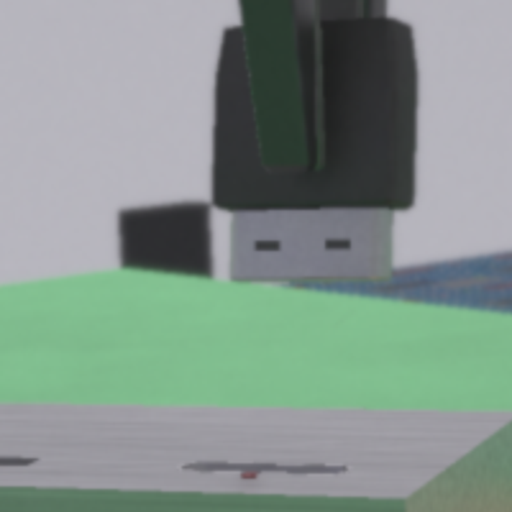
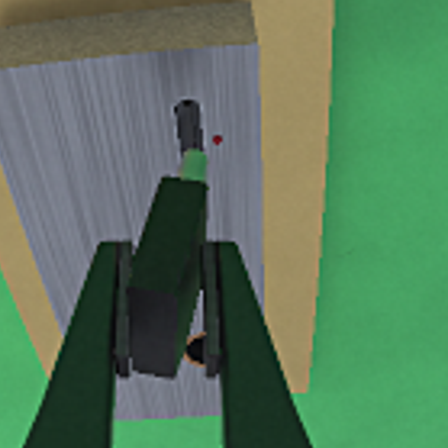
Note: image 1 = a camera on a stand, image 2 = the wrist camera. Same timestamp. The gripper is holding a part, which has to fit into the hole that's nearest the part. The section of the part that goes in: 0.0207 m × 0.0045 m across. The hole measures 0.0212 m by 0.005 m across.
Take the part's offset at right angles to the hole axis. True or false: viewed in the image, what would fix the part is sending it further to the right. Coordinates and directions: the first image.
False
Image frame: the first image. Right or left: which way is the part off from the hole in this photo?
It's off to the right.
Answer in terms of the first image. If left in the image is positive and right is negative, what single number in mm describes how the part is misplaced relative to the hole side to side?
-6.4 mm
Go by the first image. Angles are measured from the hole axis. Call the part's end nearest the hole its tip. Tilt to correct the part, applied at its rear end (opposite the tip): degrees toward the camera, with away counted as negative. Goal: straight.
12°
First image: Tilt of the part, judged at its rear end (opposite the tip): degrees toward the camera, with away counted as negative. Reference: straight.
-12°
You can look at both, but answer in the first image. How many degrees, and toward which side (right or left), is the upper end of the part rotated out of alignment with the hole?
4° to the right
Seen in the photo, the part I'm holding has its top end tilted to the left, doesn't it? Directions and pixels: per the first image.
No
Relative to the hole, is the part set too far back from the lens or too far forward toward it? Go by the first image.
Too far forward toward the lens, 3.0 mm.
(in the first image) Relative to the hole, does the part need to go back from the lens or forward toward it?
Back from the lens, 3.0 mm.
